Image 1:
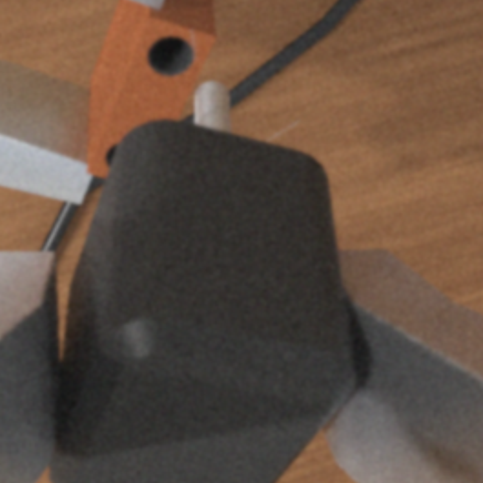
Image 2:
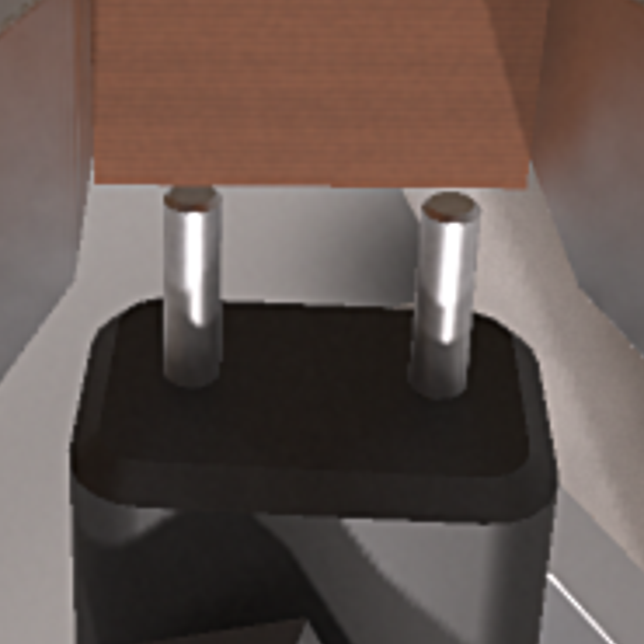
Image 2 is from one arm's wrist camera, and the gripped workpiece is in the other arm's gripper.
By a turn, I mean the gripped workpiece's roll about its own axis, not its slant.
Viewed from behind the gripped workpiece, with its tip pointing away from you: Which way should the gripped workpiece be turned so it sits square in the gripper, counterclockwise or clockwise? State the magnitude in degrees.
counterclockwise, 16°
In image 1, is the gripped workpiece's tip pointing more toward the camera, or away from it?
away
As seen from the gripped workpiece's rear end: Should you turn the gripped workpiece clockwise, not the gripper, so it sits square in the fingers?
no
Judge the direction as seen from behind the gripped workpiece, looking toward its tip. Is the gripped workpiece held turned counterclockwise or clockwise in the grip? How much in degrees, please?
clockwise, 16°
